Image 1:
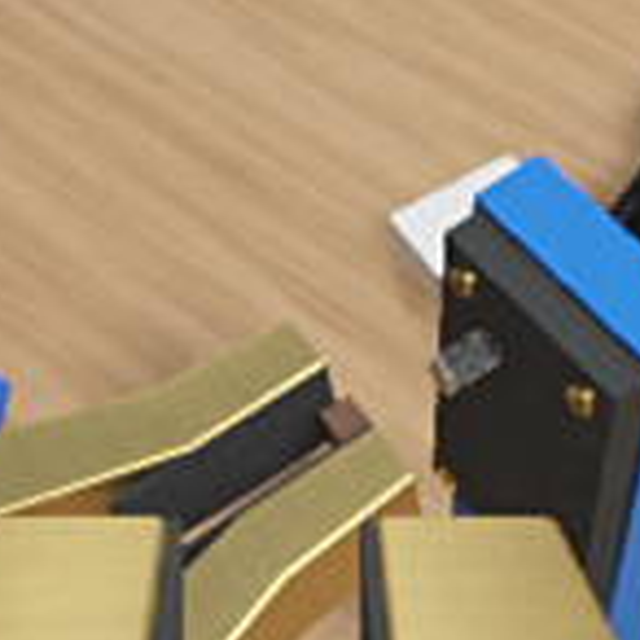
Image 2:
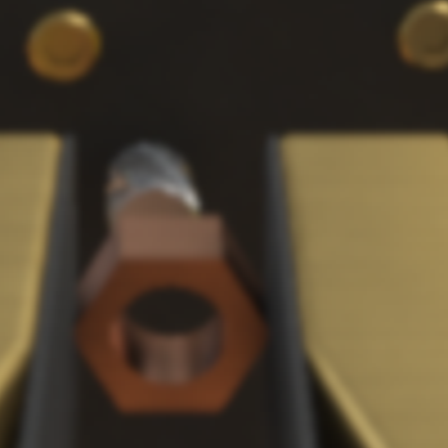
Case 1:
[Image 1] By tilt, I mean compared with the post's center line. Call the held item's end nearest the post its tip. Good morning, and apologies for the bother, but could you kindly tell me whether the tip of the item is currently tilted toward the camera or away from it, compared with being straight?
Toward
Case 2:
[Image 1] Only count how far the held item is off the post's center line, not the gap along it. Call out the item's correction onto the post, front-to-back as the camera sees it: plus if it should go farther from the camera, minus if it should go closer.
+1 mm
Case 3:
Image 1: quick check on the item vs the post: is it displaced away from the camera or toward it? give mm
toward the camera, 1 mm
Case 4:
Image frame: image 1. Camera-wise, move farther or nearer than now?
Farther
